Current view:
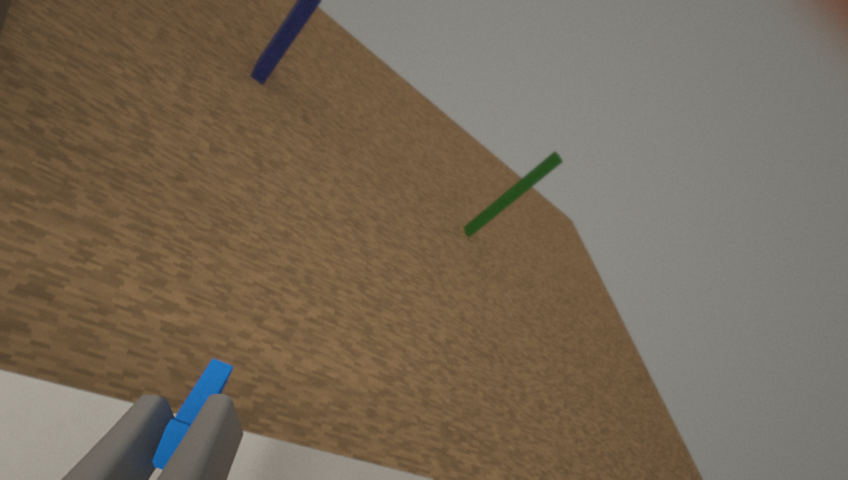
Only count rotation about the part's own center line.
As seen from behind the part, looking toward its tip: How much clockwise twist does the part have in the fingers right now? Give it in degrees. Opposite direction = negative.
31.9
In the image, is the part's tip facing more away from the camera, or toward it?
away
